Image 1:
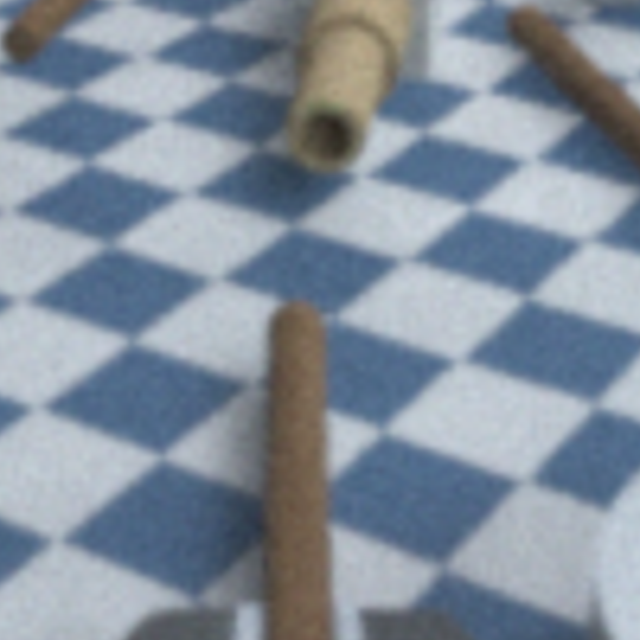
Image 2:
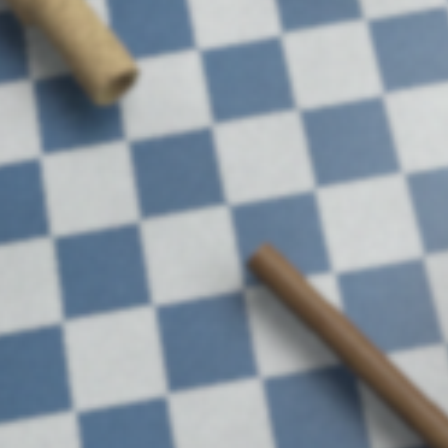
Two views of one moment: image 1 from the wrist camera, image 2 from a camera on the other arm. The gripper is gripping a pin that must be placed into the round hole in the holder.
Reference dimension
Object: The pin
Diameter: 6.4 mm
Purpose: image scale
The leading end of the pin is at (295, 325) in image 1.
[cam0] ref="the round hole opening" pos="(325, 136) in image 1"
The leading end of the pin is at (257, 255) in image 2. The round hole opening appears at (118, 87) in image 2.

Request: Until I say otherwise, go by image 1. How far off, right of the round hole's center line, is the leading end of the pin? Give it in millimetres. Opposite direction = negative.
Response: +2.9
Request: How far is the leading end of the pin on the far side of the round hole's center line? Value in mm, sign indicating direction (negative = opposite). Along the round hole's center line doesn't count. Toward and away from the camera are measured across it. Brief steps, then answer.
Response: Image 1: tip at (295, 325), round hole at (325, 136)
Image 2: tip at (257, 255), round hole at (118, 87)
Let g be the gap along the axis, d the offset away from image 1's camera, and s the offset to the right in image 1
s ≈ 2.9 mm
In image 1 it looks 20.5 mm out along the axis: 0.44 g + 0.9 d - 0.01 s = 20.5
In image 2 it looks 39.4 mm out along the axis: 0.91 g + 0.39 d + 0.17 s = 39.4
Solving: g = 41.7 mm, d = 2.4 mm
Answer: +2.4
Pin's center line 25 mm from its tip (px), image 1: (296, 456)
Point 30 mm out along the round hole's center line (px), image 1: (291, 247)
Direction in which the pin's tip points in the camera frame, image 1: [0.00, -0.56, 0.83]
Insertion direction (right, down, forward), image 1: [0.14, -0.55, 0.82]
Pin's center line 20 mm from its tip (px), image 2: (336, 332)
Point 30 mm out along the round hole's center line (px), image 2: (208, 205)
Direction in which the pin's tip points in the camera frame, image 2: [-0.68, -0.64, 0.36]
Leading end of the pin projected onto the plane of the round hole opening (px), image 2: (129, 88)
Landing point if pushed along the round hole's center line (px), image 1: (341, 159)
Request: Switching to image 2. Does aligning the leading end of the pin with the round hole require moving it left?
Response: Yes
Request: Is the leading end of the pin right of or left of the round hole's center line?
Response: Right
